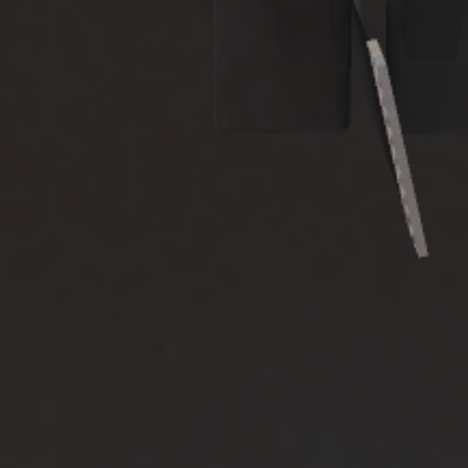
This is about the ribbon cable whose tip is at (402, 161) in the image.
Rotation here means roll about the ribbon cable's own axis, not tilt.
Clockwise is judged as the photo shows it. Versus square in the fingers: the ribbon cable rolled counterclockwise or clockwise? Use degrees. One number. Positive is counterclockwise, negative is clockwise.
13
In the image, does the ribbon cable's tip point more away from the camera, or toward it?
Toward
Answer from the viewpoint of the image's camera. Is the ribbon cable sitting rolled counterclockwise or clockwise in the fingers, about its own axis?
Counterclockwise
